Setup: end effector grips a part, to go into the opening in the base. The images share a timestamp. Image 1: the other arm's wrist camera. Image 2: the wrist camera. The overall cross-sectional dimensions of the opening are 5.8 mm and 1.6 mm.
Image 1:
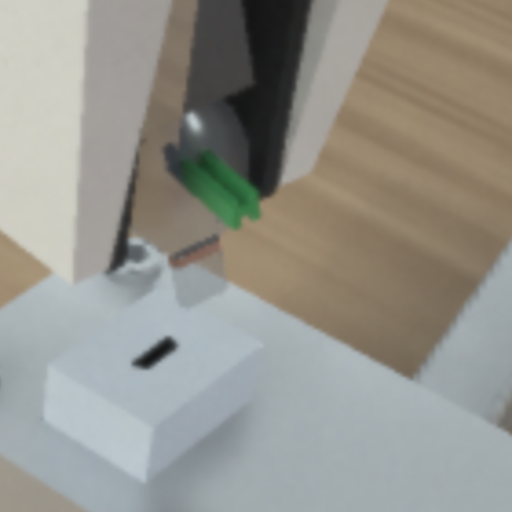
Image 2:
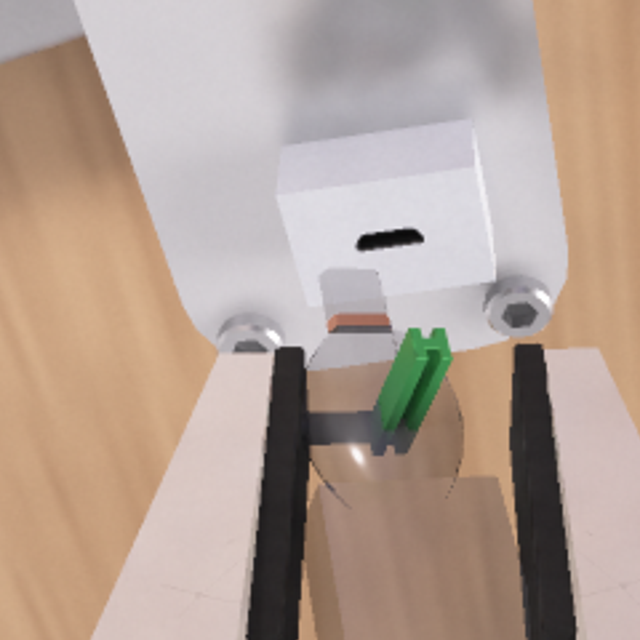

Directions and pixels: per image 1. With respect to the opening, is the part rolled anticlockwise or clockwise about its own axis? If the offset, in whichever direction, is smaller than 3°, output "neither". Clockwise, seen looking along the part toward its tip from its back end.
clockwise

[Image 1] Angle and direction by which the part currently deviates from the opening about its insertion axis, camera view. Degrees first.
24.3° clockwise

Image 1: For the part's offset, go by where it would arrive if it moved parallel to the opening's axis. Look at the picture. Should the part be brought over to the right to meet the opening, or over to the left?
left

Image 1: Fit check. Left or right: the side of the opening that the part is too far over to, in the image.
Right

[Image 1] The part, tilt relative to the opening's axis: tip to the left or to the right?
right

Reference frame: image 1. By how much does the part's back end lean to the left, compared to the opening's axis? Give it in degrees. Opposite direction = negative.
16.2
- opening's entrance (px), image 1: [156, 353]
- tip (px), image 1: [205, 296]
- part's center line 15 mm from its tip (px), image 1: [179, 161]
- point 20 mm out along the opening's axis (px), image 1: [181, 179]
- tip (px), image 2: [350, 272]
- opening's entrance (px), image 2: [388, 239]
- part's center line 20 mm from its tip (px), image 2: [396, 489]
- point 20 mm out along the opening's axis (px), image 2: [387, 408]
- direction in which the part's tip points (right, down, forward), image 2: [-0.22, -0.71, 0.67]
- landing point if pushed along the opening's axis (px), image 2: [352, 219]
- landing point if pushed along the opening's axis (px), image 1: [195, 354]
